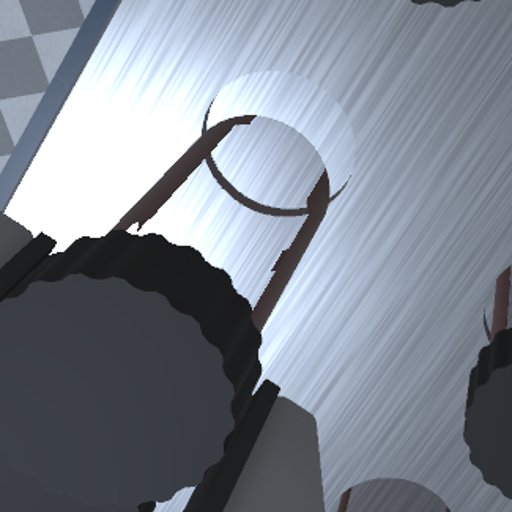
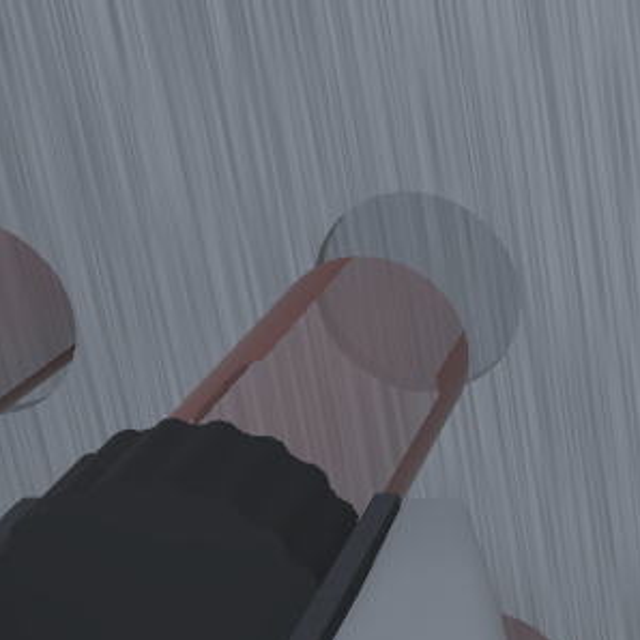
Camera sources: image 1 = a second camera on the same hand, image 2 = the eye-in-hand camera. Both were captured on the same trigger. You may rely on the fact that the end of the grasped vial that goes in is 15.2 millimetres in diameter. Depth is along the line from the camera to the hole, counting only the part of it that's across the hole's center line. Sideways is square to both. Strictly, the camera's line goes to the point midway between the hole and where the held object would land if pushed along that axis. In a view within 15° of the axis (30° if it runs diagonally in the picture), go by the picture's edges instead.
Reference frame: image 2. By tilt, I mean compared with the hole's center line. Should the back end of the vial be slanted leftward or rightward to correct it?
It should be slanted leftward.
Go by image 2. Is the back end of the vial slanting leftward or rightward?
It slants rightward.
